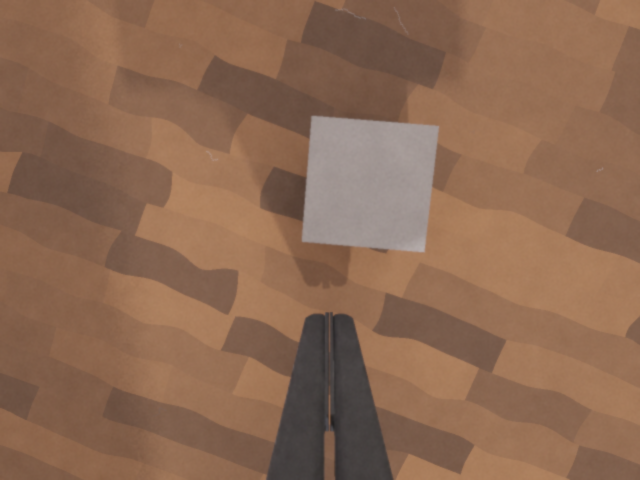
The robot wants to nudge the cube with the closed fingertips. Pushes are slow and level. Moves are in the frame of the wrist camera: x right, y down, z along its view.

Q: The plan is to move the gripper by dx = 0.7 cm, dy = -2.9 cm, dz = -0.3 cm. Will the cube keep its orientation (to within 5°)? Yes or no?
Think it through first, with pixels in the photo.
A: The push goes from [329, 321] to [352, 226].
In the photo, it goes mostly up.
The center of mass is at [362, 188].
The push's line passes through the center of mass.
Pushing up, through the center of mass, slides it with almost no turn.
Answer: Yes

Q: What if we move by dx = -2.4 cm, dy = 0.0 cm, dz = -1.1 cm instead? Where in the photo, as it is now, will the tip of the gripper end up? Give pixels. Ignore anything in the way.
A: [242, 331]

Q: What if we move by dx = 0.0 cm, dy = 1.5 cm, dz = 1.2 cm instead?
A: [328, 358]

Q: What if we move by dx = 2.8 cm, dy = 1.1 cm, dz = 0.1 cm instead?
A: [420, 358]
